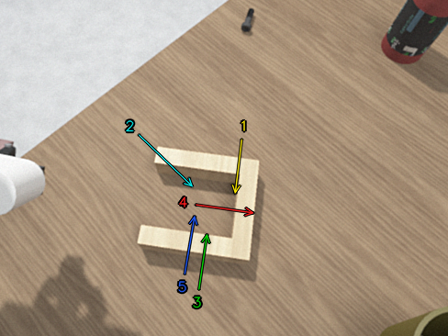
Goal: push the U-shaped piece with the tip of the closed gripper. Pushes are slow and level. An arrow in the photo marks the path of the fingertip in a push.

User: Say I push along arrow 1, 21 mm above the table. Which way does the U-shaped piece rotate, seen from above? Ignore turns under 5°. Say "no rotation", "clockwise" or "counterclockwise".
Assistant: clockwise
